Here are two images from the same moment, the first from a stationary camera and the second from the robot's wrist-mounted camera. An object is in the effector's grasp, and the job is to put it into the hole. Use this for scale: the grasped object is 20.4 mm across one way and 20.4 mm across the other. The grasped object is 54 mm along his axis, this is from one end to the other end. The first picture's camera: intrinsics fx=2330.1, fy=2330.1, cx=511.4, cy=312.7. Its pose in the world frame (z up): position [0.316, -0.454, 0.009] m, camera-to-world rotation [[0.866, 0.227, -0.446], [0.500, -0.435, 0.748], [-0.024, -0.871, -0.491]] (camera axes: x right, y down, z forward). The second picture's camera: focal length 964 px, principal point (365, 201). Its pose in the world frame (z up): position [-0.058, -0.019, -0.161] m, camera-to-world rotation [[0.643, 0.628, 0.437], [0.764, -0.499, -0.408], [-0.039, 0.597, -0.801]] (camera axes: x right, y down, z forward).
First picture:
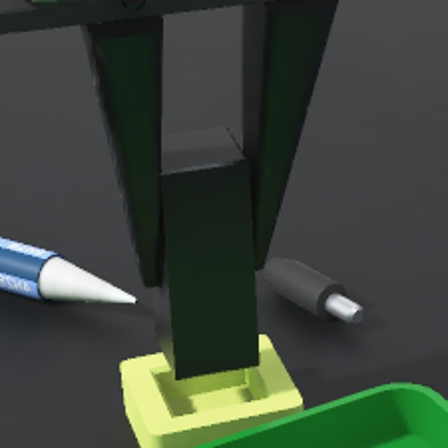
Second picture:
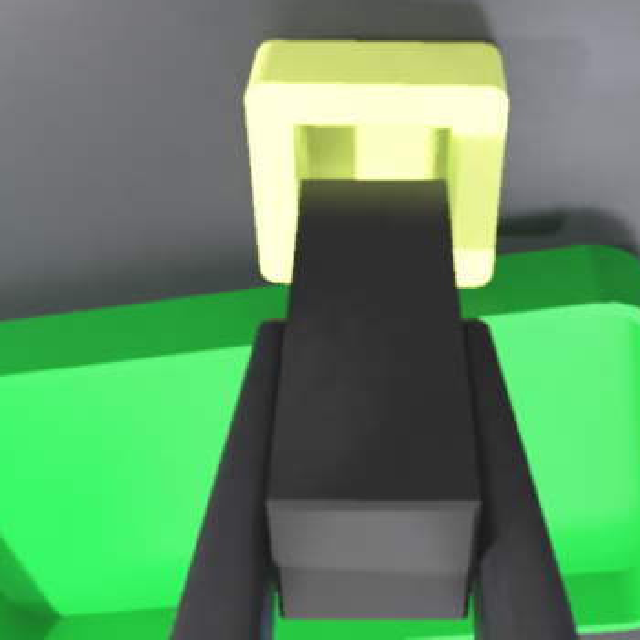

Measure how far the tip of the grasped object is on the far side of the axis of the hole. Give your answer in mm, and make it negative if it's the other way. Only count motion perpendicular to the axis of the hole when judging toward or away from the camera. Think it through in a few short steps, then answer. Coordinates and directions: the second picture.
The second picture: tip at (373, 233), hole at (375, 192)
The first picture: tip at (207, 354), hole at (210, 382)
Let g be the gap along the axis, d the offset away from the second picture's camera, and s the offset to the right in the second picture
s ≈ 0.0 mm
In the second picture it looks 6.0 mm out along the axis: 0.59 g + 0.81 d = 6.0
In the first picture it looks 6.8 mm out along the axis: 0.86 g - 0.5 d + 0.07 s = 6.8
Solving: g = 8.6 mm, d = 1.2 mm
Answer: 1.2
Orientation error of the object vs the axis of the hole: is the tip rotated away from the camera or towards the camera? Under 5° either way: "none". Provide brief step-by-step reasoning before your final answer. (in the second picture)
Tip at (373, 233)
50 mm back along its center line: (373, 532)
If it were straight, that would be at (358, 532)
The difference has a component of 0.5 px towards the camera
At about 5.72 px/mm, that's 0.5 / 5.72 = 0.1 mm
Its back end leans asin(0.1 / 50) = 0° that way
Answer: none
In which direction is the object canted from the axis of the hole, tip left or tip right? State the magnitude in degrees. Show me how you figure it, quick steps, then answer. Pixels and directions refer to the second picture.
Tip at (373, 233)
50 mm back along its center line: (373, 532)
If it were straight, that would be at (358, 532)
The difference has a component of 15.5 px right
At about 9.6 px/mm, that's 15.5 / 9.6 = 1.6 mm
Its back end leans asin(1.6 / 50) = 2° that way, so its tip points left
Answer: 2° left
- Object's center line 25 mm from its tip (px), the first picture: (201, 261)
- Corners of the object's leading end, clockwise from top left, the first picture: (159, 342), (236, 329), (256, 366), (177, 380)
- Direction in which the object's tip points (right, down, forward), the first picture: [-0.01, 0.88, 0.48]
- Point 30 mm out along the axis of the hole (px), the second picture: (368, 331)
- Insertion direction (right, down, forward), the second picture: [0.04, -0.60, 0.80]
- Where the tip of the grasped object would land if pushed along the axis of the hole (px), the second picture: (375, 198)
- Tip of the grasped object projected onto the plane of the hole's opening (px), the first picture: (210, 385)
